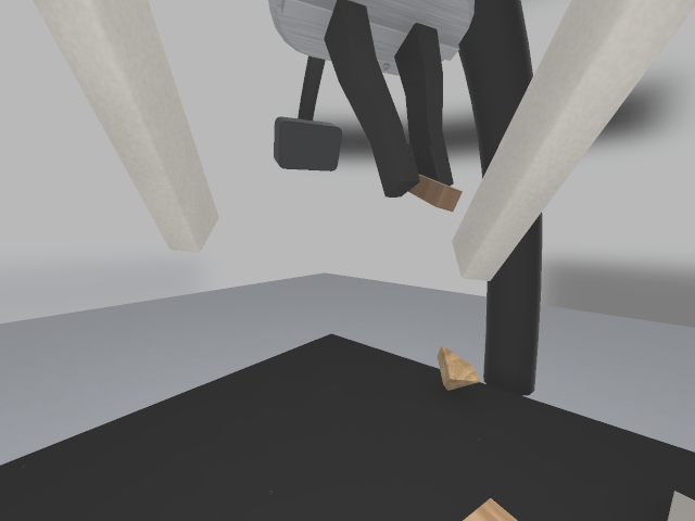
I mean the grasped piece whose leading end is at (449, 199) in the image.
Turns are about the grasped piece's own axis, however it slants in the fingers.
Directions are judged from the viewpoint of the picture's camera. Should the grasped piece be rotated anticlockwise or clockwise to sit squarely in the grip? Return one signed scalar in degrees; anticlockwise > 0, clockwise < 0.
11
